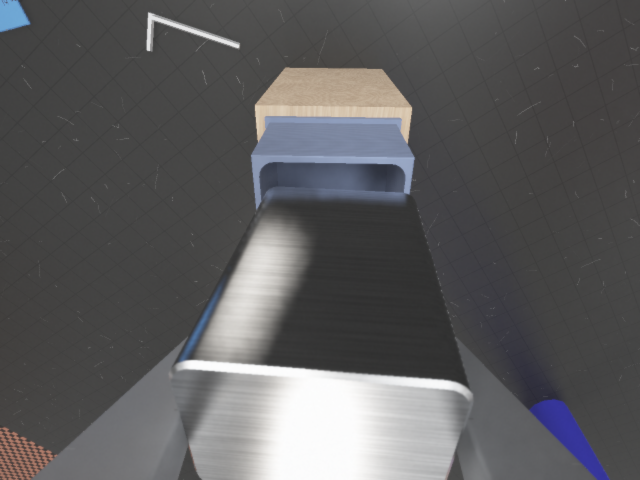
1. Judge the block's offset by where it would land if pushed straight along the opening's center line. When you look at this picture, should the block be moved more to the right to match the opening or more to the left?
left

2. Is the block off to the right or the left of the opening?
It's off to the right.

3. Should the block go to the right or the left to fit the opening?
It should go to the left.

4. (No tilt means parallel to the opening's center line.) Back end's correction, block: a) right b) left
a

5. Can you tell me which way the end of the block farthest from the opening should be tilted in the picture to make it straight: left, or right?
Right

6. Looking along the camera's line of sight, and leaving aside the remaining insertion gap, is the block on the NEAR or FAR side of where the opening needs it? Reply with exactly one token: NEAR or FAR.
FAR
